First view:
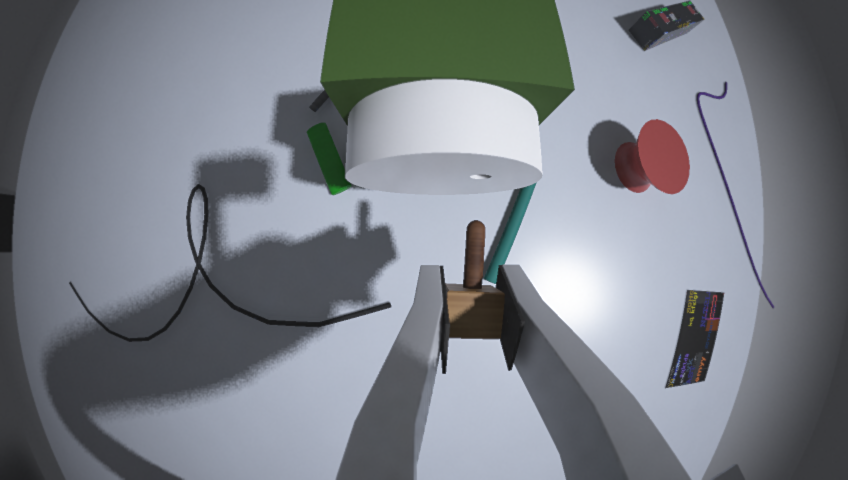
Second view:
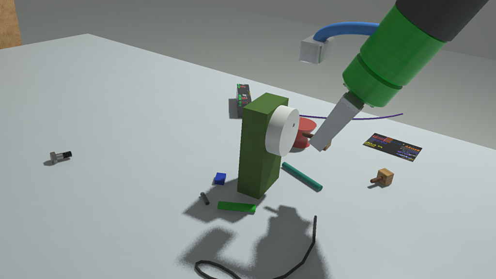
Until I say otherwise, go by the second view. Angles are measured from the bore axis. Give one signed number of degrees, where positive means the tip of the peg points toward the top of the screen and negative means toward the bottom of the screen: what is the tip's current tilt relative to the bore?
2
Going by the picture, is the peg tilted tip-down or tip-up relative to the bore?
tip-up
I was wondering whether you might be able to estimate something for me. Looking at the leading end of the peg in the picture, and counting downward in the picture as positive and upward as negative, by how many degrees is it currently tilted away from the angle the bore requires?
-2°
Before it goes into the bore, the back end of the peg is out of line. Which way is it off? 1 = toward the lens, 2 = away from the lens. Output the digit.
1
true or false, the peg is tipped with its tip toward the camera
false
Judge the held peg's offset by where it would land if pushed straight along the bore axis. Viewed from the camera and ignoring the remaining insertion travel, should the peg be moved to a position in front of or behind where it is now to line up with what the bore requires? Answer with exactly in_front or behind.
in_front
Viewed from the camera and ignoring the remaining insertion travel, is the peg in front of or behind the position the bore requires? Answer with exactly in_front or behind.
behind
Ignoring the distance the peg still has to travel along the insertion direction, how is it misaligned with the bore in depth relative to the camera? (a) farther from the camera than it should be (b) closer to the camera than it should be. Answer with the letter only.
a
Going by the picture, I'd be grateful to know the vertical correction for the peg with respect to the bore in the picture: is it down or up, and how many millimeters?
Up, 6.8 mm
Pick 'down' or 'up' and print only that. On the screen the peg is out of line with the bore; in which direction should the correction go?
up
